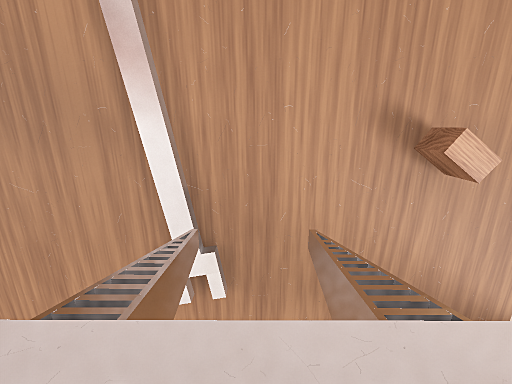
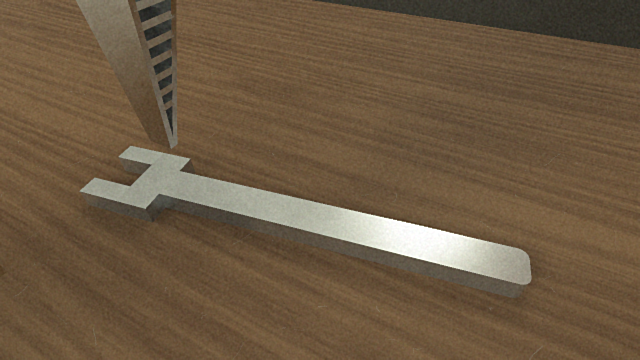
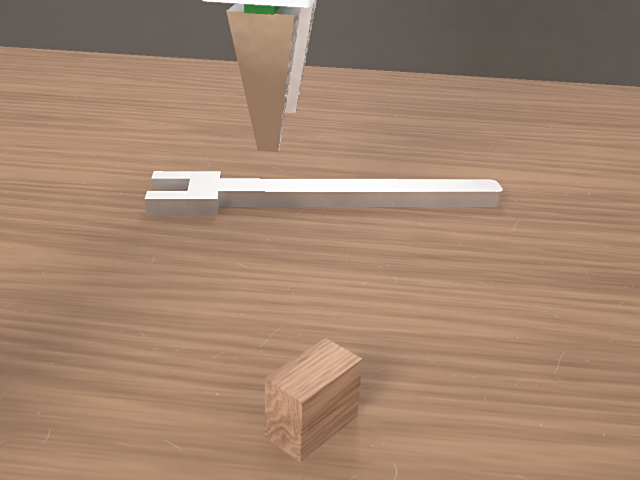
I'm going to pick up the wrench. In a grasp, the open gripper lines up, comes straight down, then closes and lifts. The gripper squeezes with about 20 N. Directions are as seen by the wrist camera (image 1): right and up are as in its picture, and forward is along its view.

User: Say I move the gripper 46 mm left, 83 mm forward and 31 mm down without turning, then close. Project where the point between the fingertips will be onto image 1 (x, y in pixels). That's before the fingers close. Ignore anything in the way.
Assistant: (205, 253)

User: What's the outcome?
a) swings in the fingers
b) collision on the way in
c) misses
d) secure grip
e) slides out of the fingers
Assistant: b

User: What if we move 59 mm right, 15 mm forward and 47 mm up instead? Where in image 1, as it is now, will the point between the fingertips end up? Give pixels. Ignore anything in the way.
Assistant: (346, 159)

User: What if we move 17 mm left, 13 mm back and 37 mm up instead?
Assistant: (220, 171)

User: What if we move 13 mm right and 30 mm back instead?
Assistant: (281, 251)

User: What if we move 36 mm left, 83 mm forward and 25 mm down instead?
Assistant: (215, 248)
